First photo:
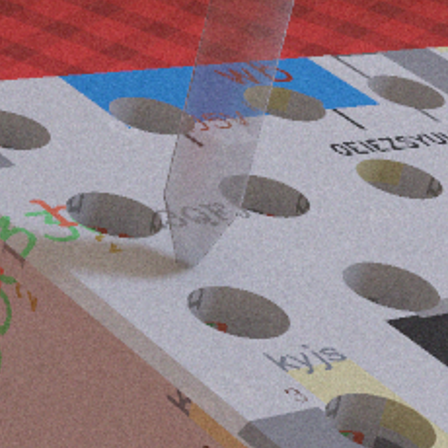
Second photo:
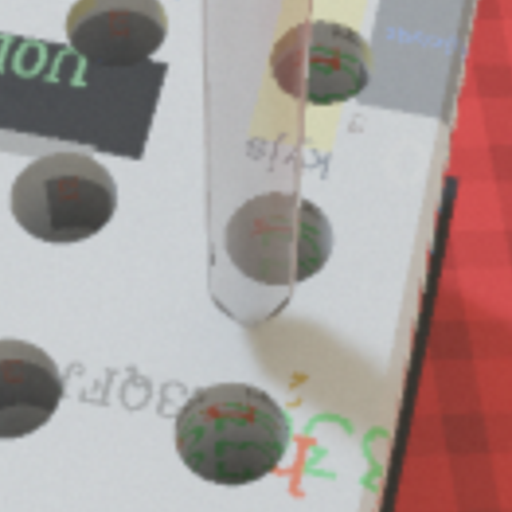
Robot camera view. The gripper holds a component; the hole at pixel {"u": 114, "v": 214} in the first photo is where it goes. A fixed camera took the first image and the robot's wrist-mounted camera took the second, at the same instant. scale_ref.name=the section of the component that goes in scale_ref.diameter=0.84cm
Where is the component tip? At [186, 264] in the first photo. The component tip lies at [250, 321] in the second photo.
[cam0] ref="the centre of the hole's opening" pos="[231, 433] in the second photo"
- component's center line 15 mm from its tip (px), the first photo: [217, 140]
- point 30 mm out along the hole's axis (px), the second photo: [231, 274]
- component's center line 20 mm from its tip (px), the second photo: [252, 213]
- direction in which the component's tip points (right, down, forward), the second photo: [-0.02, 0.44, 0.90]
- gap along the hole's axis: 0 mm
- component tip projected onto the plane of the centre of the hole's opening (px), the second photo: [250, 322]
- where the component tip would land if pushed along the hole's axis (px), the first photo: [185, 265]
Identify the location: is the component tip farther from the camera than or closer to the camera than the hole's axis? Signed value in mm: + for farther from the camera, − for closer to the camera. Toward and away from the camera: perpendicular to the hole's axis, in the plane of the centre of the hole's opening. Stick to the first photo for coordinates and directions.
-9
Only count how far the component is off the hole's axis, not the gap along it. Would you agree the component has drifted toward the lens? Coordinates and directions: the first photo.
Yes
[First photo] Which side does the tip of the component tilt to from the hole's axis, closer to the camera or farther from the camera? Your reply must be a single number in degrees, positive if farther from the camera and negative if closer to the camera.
0.0
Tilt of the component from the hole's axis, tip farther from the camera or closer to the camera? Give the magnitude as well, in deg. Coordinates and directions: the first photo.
0.0°
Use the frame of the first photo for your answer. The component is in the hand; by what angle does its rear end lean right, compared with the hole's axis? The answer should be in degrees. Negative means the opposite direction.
0.0
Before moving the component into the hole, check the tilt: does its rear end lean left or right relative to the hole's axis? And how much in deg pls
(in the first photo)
0.0°
